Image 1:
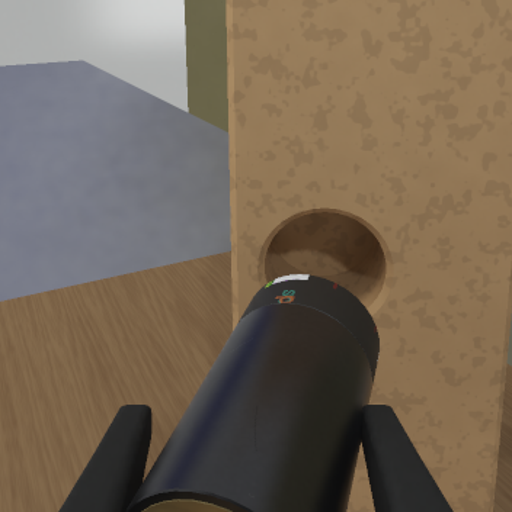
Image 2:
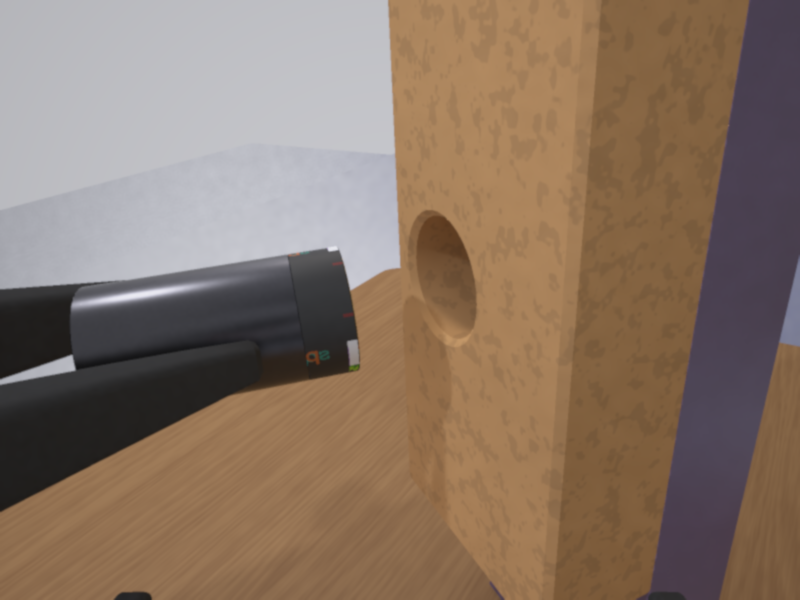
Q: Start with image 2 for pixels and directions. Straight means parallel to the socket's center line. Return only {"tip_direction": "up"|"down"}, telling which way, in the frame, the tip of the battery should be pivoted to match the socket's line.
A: {"tip_direction": "up"}
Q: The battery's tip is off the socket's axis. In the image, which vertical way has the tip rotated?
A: Down
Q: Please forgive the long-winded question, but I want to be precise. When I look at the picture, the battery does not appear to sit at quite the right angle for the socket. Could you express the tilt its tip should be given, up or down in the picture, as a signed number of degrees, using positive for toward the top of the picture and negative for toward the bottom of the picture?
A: +3°
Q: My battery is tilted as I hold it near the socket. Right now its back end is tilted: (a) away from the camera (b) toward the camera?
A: a
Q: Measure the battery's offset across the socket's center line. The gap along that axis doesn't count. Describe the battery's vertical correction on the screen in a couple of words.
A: Move it up
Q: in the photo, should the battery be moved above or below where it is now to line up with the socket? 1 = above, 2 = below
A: 1
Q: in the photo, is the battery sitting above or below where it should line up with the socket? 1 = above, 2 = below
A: 2
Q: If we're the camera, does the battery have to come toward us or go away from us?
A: toward us
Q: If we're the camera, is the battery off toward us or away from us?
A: away from us
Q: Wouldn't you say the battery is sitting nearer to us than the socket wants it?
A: No
